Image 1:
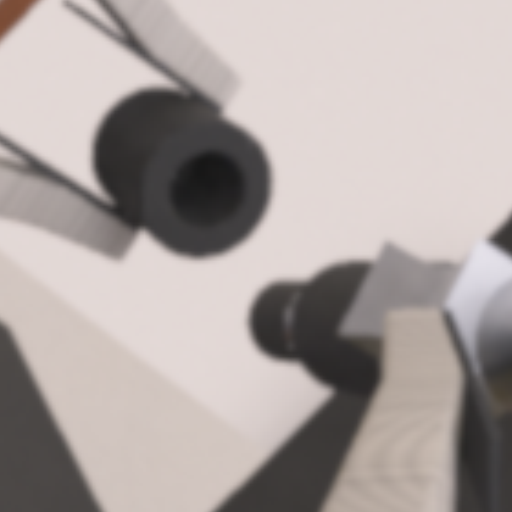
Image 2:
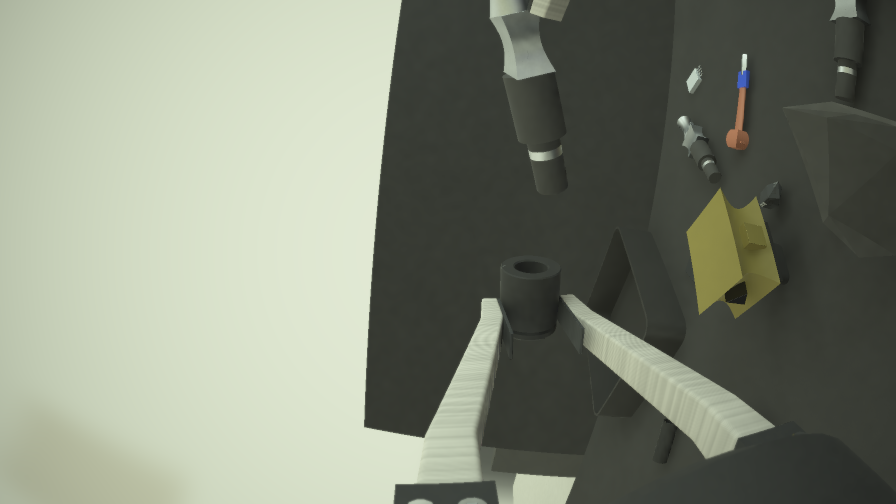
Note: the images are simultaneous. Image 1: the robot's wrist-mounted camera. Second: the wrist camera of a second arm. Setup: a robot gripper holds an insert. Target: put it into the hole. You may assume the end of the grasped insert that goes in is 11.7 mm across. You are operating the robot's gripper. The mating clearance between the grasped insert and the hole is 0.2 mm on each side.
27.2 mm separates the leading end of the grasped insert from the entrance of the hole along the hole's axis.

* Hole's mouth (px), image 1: (208, 191)
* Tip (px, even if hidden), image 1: (283, 320)
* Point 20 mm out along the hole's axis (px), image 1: (260, 230)
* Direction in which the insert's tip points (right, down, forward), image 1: [-0.42, 0.08, 0.91]
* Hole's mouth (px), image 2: (531, 266)
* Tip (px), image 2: (552, 188)
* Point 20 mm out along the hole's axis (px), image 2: (533, 212)
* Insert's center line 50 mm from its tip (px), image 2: (523, 51)
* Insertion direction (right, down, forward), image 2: [0.02, 0.94, 0.35]
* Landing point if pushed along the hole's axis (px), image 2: (549, 258)
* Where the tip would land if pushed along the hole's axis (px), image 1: (211, 259)

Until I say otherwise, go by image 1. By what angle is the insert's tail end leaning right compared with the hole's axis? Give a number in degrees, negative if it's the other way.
2

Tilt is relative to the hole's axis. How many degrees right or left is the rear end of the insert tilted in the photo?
2° right.

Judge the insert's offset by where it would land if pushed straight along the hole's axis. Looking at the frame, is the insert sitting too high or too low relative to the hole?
Too low

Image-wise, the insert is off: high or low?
Low

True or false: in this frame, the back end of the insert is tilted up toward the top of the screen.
True

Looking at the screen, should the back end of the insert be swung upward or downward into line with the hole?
downward

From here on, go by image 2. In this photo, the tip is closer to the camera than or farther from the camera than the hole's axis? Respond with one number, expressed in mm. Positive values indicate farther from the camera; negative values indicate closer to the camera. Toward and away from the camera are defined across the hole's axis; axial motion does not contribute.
9

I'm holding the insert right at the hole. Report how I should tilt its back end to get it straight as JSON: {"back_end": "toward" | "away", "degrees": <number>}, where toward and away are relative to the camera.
{"back_end": "away", "degrees": 13}

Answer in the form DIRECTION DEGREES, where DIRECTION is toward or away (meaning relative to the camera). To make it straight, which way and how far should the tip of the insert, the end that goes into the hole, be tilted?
toward 13
